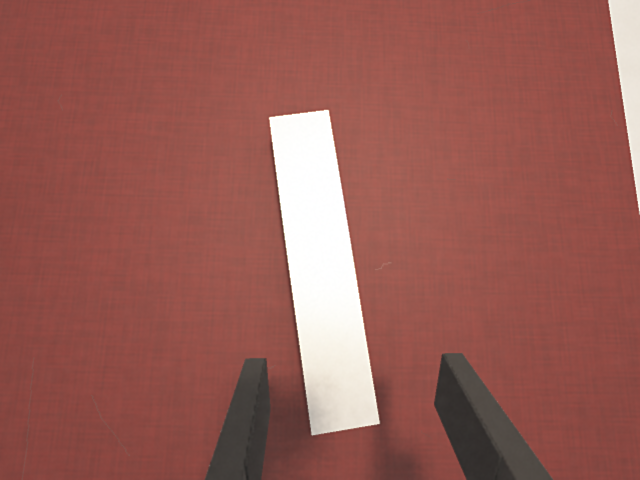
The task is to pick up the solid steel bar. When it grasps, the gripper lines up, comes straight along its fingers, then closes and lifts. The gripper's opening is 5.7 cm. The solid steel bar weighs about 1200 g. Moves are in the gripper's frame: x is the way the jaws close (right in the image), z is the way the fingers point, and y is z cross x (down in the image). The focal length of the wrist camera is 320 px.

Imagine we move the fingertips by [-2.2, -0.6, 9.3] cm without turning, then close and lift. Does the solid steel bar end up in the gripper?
No
